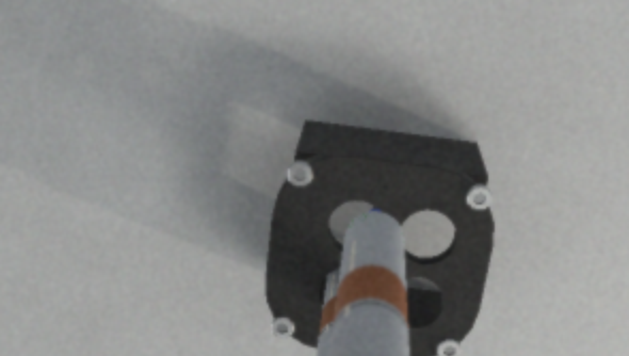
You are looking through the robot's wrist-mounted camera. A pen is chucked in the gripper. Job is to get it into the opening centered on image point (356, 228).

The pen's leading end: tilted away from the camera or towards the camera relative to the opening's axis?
away
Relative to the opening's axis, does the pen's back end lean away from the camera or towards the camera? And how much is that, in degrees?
towards, 2°
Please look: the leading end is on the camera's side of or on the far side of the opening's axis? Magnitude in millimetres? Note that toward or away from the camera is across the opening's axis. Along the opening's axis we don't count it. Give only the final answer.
camera's side, 15.6 mm
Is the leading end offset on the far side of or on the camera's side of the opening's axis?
camera's side
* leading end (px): [375, 209]
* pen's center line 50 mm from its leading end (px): [371, 298]
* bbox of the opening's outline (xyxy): [327, 200, 385, 255]
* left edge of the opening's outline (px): [327, 227]
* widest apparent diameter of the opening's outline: 57 px
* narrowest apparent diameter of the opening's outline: 54 px
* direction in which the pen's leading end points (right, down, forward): [0.08, -0.39, 0.92]
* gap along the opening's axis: 33.7 mm
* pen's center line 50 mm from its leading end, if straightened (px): [372, 311]
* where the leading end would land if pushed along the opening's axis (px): [376, 163]
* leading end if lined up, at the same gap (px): [352, 282]
